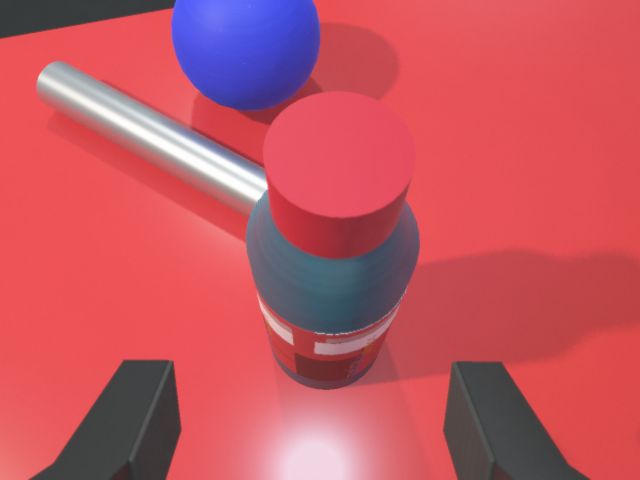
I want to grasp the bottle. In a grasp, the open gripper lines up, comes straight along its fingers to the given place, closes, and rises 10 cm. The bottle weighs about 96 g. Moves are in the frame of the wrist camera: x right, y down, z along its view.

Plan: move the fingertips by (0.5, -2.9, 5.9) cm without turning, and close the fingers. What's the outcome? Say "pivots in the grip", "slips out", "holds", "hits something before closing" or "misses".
holds
